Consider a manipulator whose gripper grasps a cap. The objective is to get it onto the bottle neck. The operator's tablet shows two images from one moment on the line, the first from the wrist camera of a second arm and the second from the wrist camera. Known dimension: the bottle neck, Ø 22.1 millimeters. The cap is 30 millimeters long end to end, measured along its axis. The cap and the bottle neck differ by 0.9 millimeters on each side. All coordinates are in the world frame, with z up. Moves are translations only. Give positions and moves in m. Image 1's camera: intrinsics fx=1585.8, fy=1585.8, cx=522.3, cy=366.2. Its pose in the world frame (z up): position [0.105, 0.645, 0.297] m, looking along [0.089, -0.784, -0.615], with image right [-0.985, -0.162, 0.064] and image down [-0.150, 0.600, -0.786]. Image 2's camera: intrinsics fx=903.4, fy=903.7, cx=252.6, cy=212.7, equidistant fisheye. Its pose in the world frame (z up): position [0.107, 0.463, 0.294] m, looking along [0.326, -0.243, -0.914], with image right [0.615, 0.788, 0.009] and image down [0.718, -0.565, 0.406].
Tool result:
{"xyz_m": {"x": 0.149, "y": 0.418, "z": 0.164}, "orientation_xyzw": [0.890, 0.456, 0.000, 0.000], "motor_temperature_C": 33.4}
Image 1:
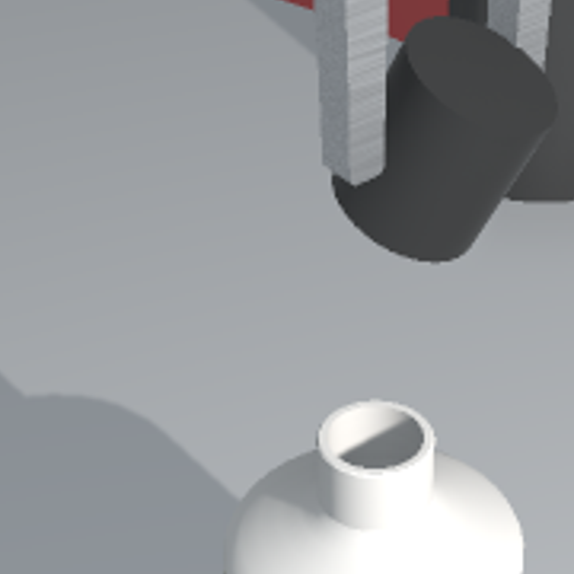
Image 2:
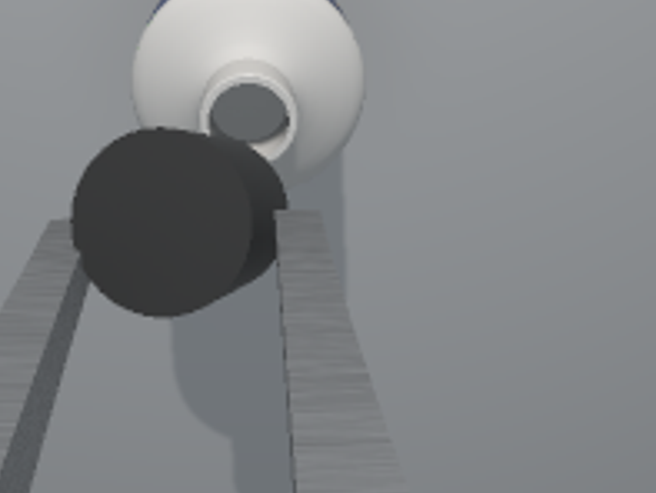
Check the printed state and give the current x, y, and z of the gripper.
{"x": 0.149, "y": 0.418, "z": 0.164}

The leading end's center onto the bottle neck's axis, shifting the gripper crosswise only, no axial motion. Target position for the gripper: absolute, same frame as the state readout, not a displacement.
{"x": 0.152, "y": 0.424, "z": 0.164}

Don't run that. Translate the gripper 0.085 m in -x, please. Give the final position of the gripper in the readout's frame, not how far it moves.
{"x": 0.064, "y": 0.418, "z": 0.164}
